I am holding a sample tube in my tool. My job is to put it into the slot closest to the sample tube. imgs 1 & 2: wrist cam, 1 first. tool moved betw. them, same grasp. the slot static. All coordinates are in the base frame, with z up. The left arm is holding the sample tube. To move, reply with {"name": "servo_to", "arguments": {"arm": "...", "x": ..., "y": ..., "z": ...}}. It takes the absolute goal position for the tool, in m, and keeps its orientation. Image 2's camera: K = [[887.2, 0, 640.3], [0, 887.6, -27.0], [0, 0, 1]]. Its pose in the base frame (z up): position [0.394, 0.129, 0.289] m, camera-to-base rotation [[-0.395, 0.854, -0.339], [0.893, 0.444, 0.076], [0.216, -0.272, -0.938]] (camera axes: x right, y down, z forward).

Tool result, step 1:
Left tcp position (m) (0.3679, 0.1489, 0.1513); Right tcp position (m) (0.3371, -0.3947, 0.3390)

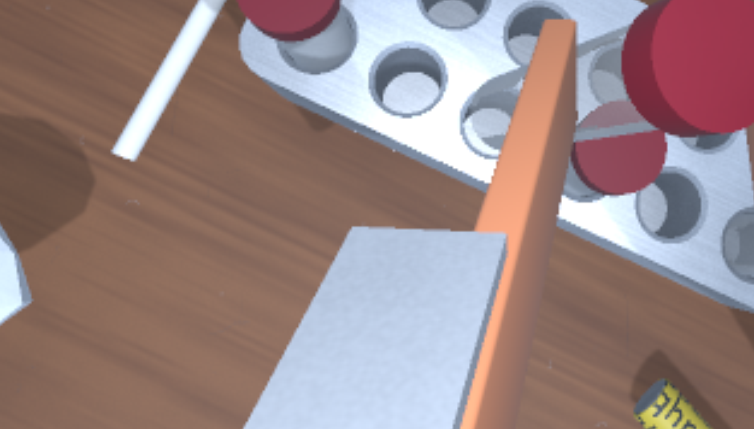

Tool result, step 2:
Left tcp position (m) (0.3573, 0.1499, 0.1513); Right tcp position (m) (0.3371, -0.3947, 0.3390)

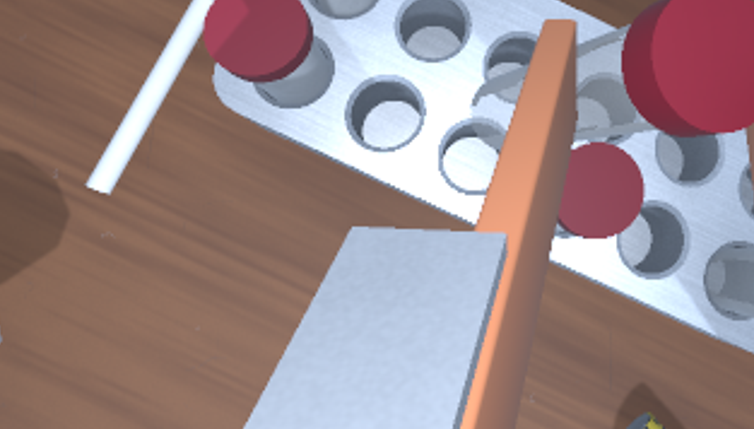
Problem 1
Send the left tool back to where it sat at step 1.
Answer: {"name": "servo_to", "arguments": {"arm": "left", "x": 0.3679, "y": 0.1489, "z": 0.1513}}
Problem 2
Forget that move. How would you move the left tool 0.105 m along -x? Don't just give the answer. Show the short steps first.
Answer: Now at (0.3573, 0.1499, 0.1513)
Move by (-0.1050, 0.0000, 0.0000)
x: 0.3573 - 0.1050 = 0.2523
y: 0.1499 + 0.0000 = 0.1499
z: 0.1513 + 0.0000 = 0.1513
Answer: {"name": "servo_to", "arguments": {"arm": "left", "x": 0.2523, "y": 0.1499, "z": 0.1513}}
